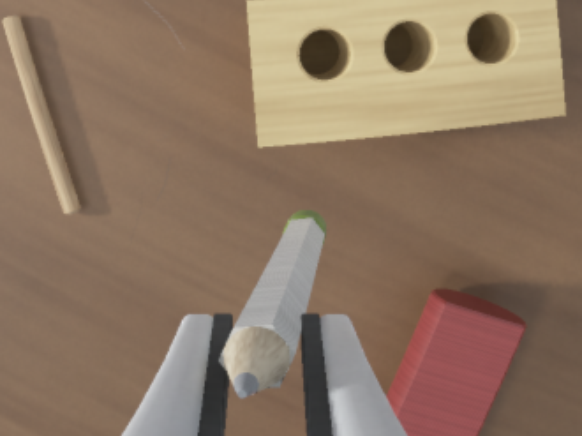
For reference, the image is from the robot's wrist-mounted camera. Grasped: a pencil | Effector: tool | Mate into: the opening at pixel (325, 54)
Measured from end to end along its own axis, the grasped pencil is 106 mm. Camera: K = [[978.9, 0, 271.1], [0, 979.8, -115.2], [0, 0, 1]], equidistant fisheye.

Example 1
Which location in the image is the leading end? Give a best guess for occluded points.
(306, 228)
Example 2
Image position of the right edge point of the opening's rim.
(350, 54)
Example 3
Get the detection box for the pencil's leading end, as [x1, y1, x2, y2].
[291, 214, 321, 242]
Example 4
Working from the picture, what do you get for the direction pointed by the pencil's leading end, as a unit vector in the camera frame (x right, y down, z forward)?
[0.09, 0.20, 0.97]
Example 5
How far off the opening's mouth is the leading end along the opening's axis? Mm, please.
Hard to tell from nearly end-on: probably 0 to 17 mm. A look from the side would settle it.
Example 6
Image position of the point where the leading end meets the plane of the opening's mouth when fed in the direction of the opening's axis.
(306, 227)
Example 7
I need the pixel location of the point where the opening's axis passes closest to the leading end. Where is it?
(325, 54)
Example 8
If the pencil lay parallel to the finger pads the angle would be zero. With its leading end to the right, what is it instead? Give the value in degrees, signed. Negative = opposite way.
5
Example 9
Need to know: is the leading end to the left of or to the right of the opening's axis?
Left
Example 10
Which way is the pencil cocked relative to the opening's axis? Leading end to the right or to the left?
Right
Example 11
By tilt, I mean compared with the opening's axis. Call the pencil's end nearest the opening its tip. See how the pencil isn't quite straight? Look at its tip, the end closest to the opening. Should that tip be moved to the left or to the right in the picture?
Left
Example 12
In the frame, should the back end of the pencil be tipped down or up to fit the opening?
down
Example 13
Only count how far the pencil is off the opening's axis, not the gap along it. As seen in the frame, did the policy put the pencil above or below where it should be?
Below
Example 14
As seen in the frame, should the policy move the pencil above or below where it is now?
Above
